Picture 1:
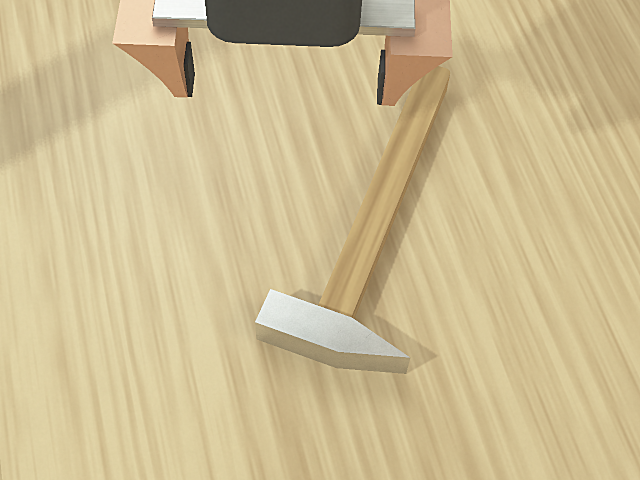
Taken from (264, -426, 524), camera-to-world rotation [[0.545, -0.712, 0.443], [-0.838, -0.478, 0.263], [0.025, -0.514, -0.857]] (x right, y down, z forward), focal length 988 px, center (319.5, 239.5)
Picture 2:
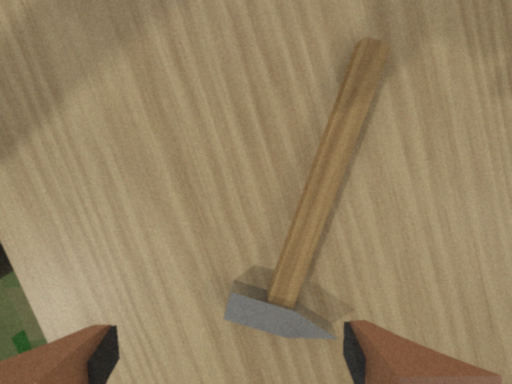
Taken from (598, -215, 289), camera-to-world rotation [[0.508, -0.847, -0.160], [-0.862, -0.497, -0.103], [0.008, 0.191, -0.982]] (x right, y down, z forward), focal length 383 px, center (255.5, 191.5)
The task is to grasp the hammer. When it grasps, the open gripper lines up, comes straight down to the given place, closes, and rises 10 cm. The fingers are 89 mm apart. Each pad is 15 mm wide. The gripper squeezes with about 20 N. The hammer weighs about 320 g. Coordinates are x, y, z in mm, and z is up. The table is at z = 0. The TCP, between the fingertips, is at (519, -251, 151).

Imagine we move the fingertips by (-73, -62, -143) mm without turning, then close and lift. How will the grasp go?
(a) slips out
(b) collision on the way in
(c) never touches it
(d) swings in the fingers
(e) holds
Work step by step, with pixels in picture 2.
Open fingertips: (207, 345) and (316, 343)
Their height above the table: 7 mm
Way in: clear.
Between the pads: nothing. They close 7 mm to the side of it.
Answer: c

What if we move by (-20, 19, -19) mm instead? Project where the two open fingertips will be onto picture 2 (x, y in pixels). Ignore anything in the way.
(74, 333) and (273, 330)

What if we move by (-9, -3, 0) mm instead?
(114, 362) and (336, 358)

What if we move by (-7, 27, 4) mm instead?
(42, 330) and (275, 326)

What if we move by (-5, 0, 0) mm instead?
(113, 351) and (336, 347)
